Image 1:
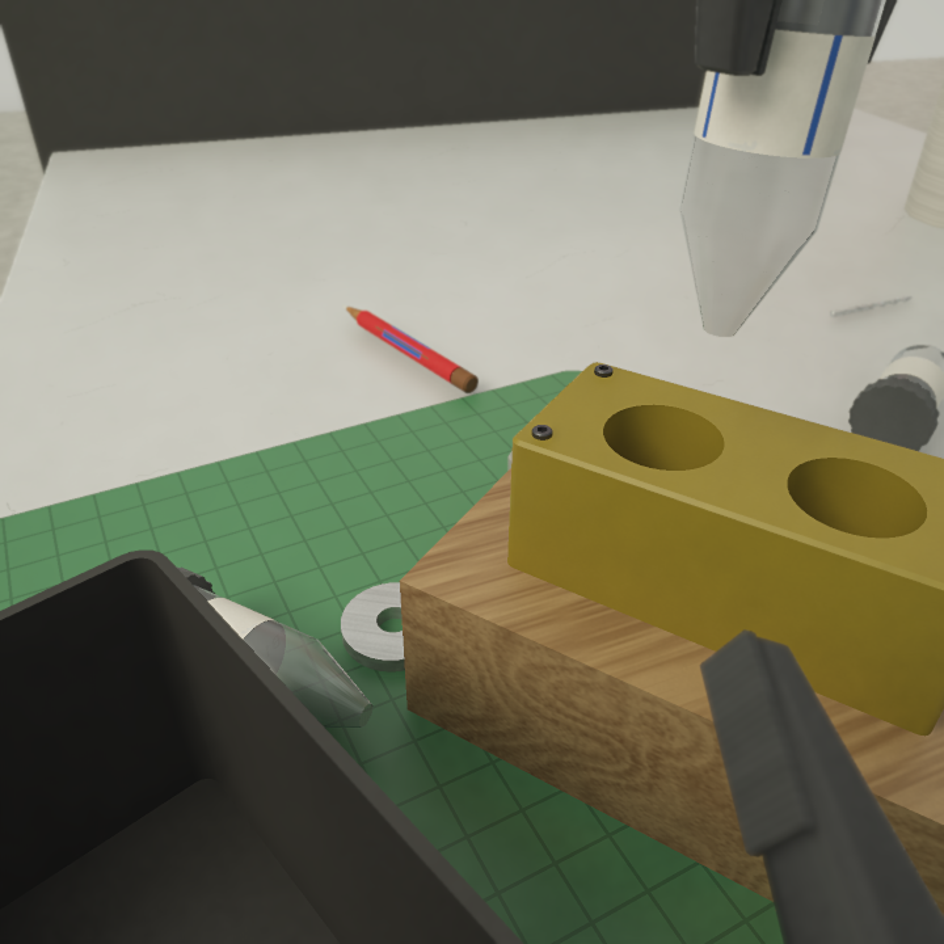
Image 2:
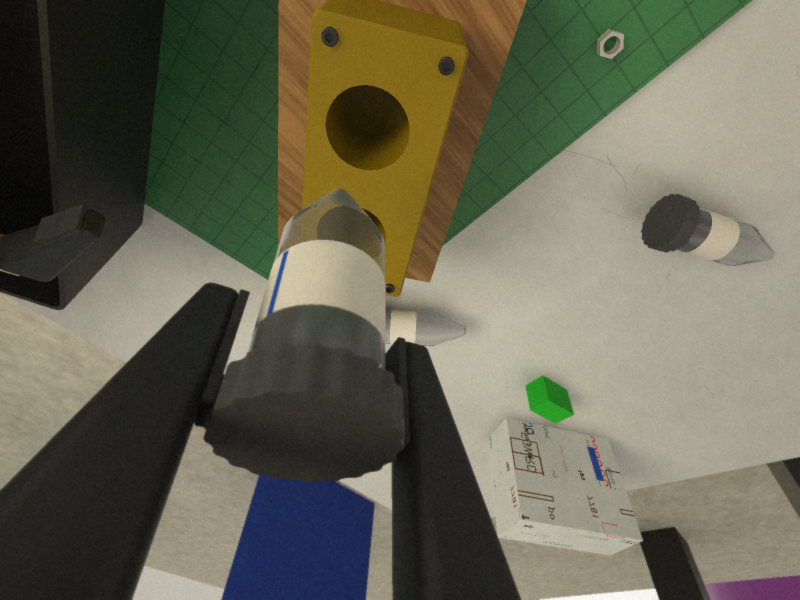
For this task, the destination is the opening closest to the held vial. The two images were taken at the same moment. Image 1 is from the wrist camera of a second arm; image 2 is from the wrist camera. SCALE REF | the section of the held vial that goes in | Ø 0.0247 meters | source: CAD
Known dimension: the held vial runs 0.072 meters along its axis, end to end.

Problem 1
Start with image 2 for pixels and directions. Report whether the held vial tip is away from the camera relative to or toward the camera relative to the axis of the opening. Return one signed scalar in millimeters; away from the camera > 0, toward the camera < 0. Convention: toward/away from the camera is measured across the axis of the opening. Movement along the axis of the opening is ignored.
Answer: +8.8

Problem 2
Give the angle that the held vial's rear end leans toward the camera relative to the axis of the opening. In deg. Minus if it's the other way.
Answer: -1

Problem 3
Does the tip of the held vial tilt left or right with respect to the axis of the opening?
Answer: left

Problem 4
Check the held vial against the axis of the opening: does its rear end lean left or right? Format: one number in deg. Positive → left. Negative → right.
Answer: -5

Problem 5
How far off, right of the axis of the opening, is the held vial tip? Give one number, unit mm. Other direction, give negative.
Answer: -1.9

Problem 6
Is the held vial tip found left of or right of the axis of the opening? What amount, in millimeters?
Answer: left, 1.9 mm
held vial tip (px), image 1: (719, 330)
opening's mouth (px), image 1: (663, 435)
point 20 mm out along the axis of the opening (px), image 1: (676, 356)
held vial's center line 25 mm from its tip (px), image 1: (751, 201)
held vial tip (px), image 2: (340, 198)
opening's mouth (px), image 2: (367, 130)
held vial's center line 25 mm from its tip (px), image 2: (332, 255)
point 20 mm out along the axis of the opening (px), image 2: (359, 157)
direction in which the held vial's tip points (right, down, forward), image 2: [-0.03, -0.71, 0.70]
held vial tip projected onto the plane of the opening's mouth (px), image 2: (354, 153)
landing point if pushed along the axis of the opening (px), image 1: (694, 453)

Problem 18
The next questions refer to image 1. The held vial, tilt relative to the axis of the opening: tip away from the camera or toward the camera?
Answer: toward
